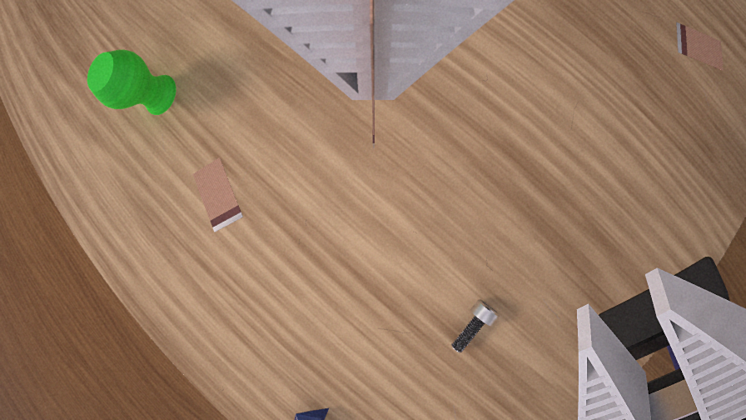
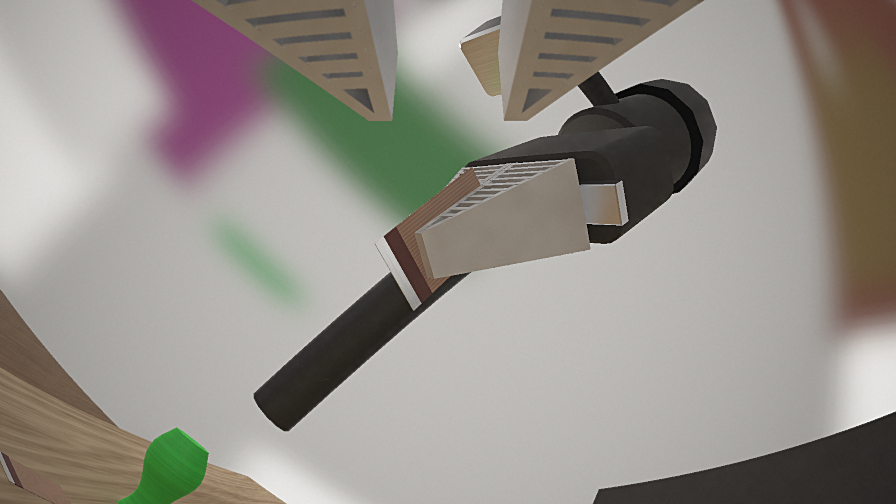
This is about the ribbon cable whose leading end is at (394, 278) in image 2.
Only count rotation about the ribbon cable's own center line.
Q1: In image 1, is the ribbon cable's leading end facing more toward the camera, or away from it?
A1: away
